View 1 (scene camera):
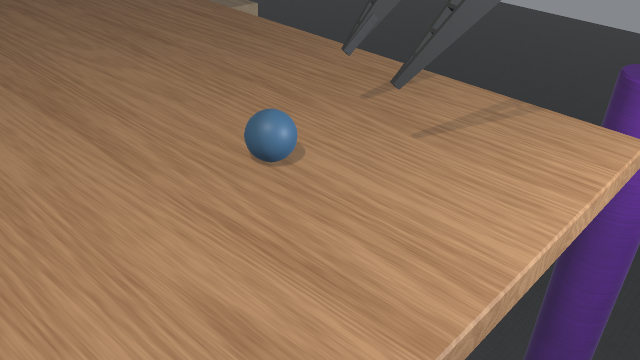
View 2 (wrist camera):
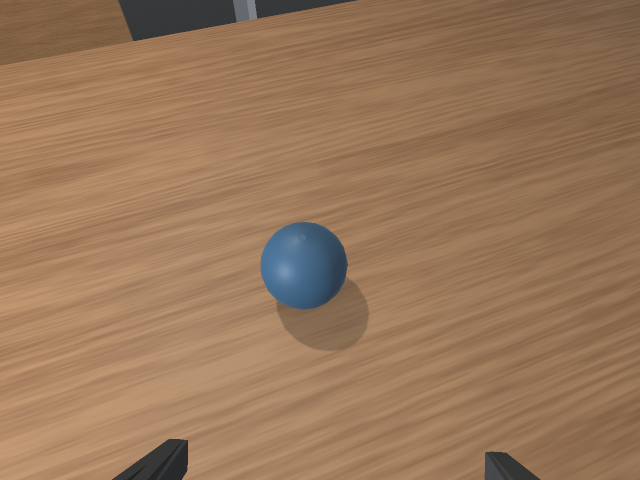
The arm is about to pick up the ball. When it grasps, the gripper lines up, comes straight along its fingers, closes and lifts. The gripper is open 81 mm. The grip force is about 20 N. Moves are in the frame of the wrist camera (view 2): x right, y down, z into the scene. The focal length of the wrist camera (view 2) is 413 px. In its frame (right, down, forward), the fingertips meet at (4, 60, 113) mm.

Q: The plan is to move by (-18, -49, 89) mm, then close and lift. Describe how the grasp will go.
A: It's held firmly, and lifts cleanly.

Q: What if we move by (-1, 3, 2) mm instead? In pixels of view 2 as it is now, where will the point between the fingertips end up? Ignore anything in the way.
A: (330, 468)

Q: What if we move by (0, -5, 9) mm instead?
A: (332, 426)

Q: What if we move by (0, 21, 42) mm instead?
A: (330, 458)

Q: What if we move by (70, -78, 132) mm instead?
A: (444, 209)
